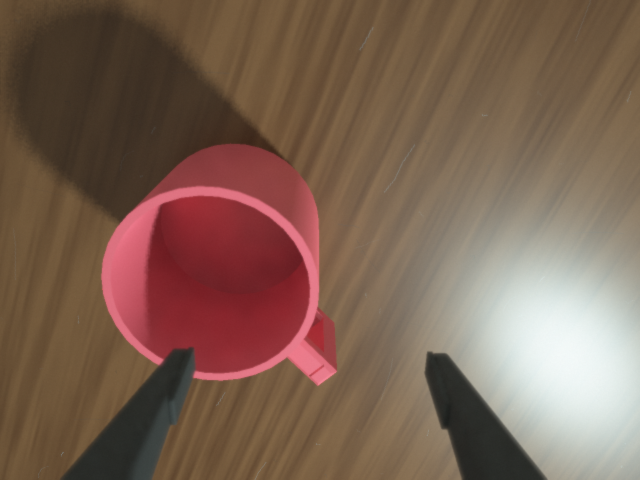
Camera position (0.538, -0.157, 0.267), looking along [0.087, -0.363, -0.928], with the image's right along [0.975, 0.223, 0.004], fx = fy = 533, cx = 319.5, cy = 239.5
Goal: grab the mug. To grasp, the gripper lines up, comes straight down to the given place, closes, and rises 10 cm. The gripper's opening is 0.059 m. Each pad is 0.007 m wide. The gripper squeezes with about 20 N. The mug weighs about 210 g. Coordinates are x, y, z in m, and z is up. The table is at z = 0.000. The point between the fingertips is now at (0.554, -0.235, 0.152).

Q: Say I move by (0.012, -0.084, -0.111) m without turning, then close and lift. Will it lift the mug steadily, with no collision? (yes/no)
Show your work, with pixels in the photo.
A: Open fingertips: (241, 371) and (357, 373)
Their height above the table: 0.041 m
Way in: clear.
Between the pads: nothing. They close 0.006 m to the side of it.
Answer: no

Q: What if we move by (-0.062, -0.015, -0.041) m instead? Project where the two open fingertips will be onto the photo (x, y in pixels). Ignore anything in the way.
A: (29, 287) and (209, 291)

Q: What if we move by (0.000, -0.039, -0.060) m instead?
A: (214, 351) and (367, 353)

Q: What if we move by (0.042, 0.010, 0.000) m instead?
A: (364, 355) and (594, 359)

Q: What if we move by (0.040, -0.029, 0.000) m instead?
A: (324, 468) and (532, 471)
